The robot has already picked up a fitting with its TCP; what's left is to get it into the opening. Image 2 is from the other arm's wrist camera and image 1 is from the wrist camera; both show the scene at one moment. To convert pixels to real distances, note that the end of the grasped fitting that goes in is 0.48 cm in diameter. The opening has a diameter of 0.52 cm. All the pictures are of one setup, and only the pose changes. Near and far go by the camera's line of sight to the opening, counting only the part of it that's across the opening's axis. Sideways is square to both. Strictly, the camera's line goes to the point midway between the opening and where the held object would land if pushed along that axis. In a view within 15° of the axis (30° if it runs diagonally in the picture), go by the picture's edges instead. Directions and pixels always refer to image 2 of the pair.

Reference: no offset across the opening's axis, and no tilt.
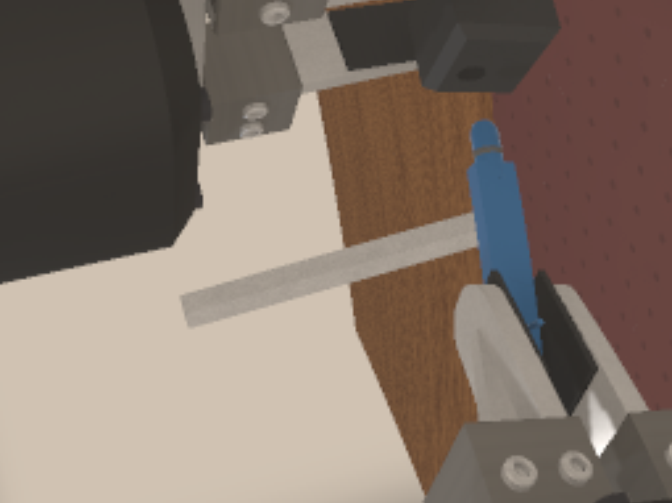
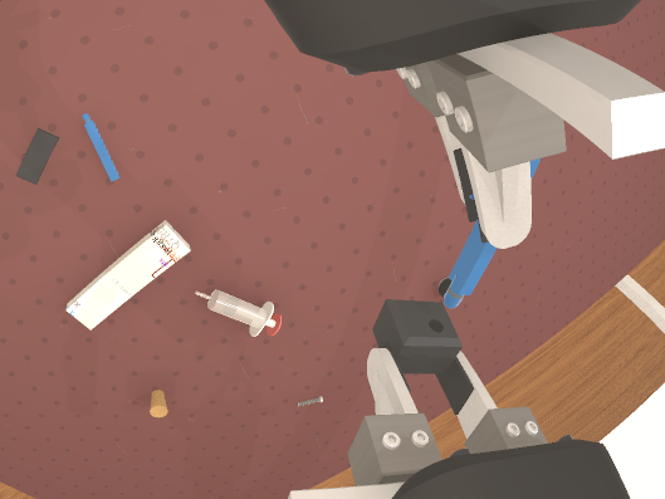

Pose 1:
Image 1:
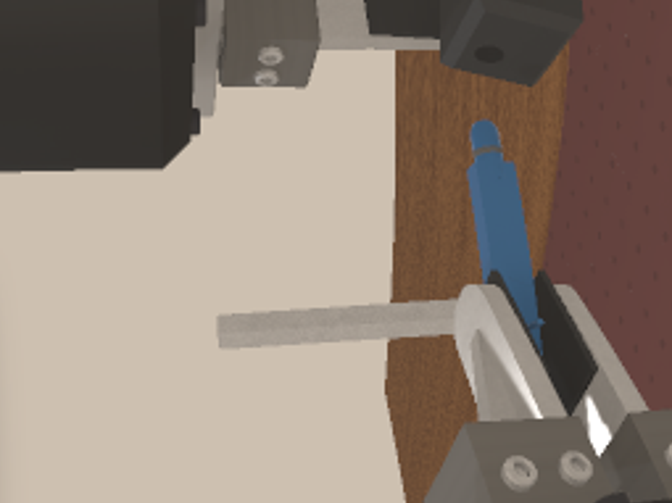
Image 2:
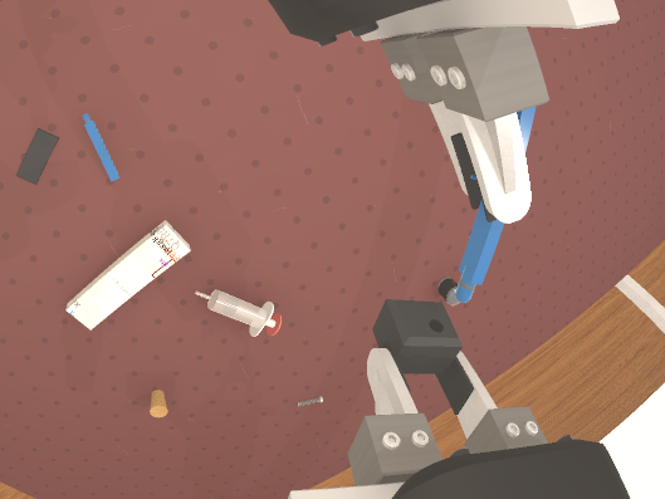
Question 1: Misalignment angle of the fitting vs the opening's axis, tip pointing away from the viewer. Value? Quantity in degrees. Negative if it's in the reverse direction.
-10
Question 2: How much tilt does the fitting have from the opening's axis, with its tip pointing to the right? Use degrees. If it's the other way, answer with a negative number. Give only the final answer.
8
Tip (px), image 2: (461, 299)
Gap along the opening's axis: 11.8 mm

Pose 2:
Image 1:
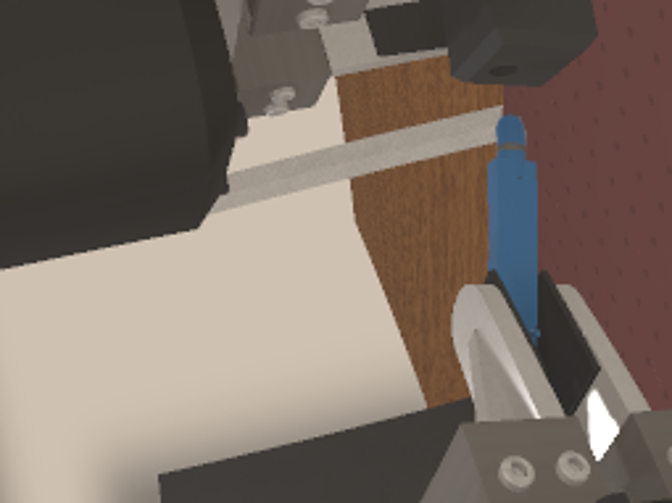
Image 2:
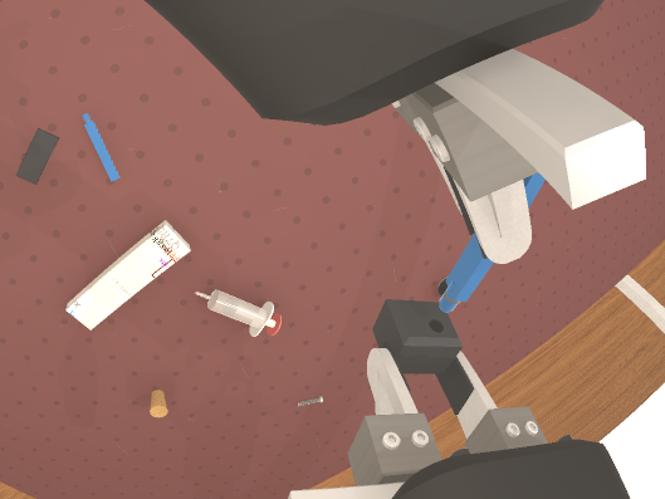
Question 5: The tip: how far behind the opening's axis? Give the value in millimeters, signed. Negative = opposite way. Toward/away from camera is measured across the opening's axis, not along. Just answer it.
-2.1
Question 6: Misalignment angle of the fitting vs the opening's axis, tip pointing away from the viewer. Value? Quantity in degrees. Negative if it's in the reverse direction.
4
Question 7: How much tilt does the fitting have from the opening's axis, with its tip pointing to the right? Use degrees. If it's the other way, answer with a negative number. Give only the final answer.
-4
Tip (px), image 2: (444, 307)
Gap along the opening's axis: 8.9 mm

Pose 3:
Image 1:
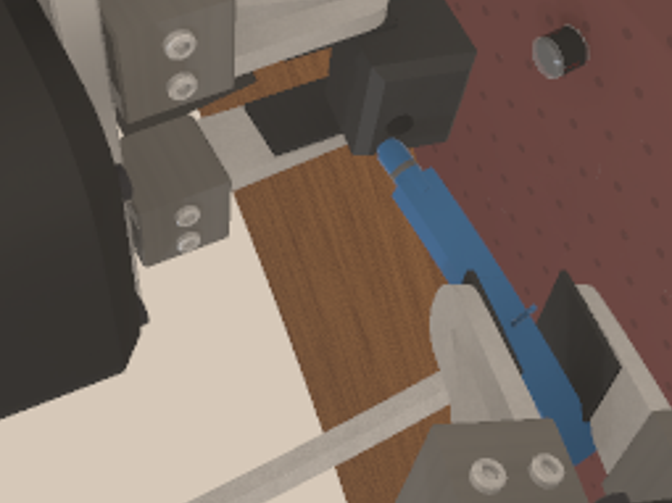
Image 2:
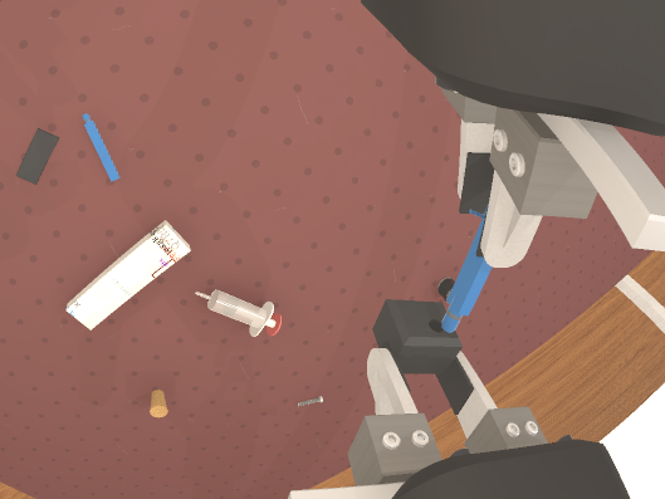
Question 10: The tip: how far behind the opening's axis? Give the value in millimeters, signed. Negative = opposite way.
-1.2
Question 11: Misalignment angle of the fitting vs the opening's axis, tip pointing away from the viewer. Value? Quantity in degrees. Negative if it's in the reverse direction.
-18
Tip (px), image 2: (446, 329)
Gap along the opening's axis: 2.2 mm

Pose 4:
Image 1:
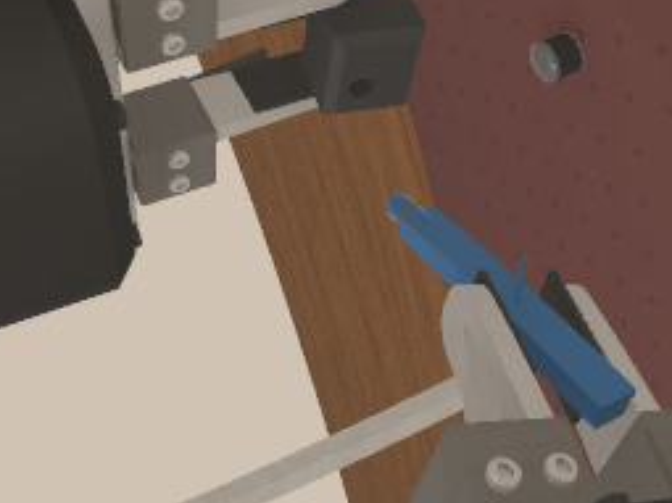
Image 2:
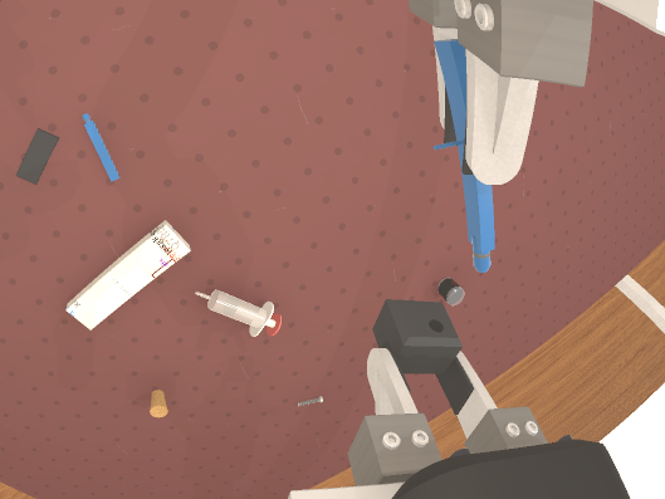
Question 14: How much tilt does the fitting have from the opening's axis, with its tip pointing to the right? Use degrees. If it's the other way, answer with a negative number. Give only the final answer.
25
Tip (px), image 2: (481, 269)
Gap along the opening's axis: 24.5 mm
